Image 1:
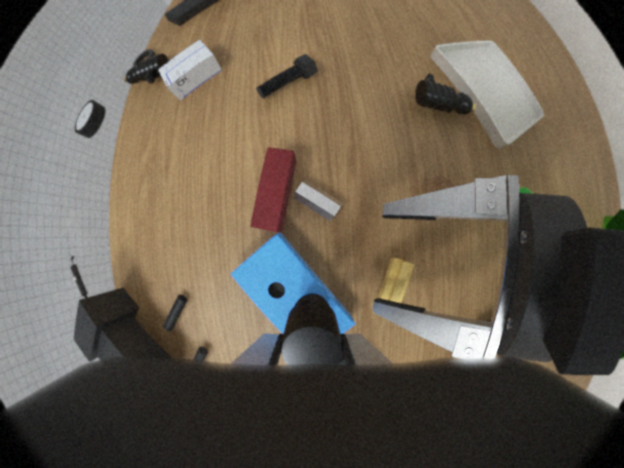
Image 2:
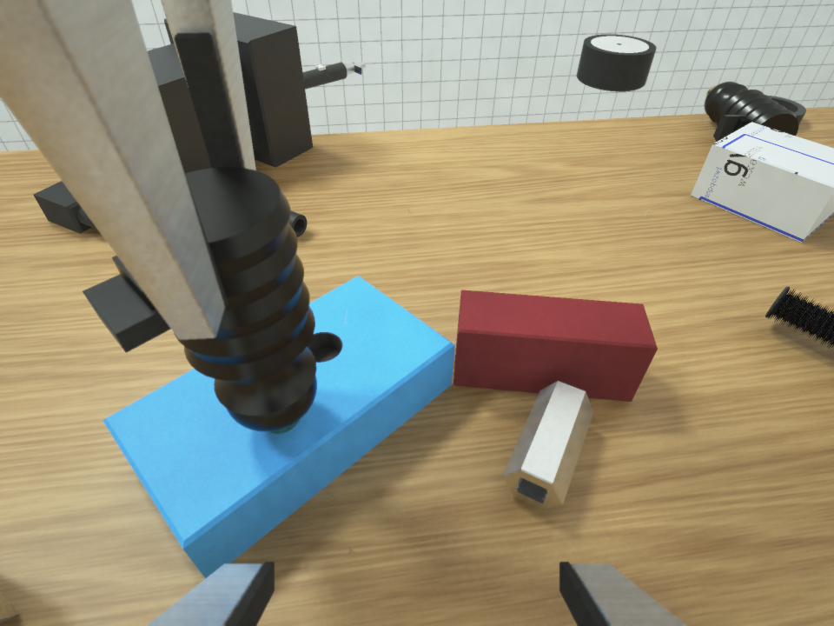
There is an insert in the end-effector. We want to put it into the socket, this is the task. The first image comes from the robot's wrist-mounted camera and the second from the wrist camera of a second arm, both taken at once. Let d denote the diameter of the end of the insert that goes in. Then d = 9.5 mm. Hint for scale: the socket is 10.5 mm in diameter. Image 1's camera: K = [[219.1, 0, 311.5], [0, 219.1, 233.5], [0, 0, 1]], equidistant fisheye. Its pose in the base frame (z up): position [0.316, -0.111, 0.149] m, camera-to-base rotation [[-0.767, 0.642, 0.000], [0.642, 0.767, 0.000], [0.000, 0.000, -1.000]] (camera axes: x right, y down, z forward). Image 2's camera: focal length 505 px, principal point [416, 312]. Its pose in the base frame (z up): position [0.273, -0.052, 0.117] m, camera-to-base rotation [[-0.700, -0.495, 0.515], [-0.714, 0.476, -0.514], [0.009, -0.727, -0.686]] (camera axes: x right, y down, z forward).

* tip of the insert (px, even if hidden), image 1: [312, 303]
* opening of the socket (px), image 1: [276, 290]
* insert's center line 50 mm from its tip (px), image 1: [312, 344]
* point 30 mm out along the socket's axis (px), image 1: [266, 305]
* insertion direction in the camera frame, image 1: [0.00, 0.00, 1.00]
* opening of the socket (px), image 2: [321, 346]
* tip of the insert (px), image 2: [281, 417]
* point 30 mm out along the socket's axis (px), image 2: [305, 255]
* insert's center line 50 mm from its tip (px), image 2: [218, 239]
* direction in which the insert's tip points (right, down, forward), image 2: [0.02, 0.73, 0.69]
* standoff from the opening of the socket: 0.3 mm
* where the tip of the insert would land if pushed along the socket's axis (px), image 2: [281, 417]
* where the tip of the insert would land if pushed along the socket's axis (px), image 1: [312, 303]

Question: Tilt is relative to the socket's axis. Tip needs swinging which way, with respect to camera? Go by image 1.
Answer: Away from the camera.

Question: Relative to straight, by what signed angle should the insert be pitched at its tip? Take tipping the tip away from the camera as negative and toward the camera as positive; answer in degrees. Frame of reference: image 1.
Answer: -2°

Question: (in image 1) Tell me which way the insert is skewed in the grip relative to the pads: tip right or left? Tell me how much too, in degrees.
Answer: 0°

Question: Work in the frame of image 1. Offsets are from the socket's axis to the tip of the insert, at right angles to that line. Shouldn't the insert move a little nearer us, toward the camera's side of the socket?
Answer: Yes

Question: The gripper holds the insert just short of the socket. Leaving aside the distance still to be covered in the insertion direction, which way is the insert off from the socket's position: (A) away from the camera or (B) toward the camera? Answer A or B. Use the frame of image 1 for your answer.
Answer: A
